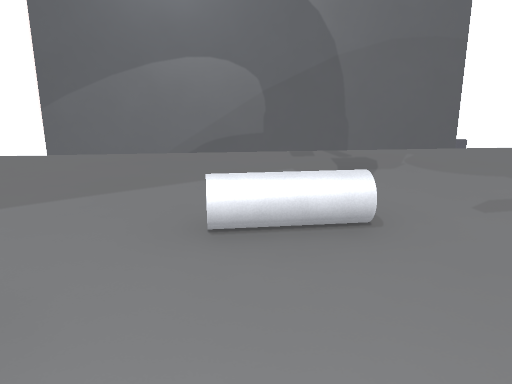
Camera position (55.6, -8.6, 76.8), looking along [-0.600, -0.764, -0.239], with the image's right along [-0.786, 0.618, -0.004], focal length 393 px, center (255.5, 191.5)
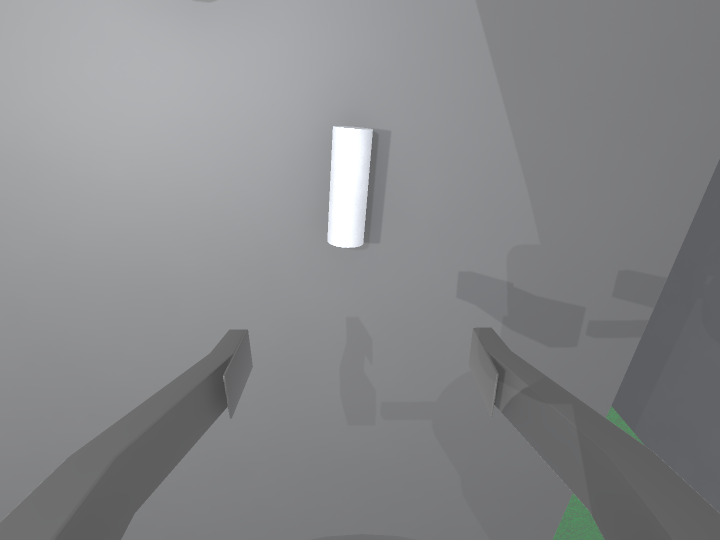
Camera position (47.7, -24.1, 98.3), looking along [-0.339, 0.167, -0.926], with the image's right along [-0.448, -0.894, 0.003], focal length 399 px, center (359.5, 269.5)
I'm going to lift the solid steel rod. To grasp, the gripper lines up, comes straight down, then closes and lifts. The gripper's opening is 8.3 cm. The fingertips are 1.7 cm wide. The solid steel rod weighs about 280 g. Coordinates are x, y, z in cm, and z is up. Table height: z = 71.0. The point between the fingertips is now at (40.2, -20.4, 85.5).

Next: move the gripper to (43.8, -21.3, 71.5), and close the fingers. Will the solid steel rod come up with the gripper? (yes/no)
yes
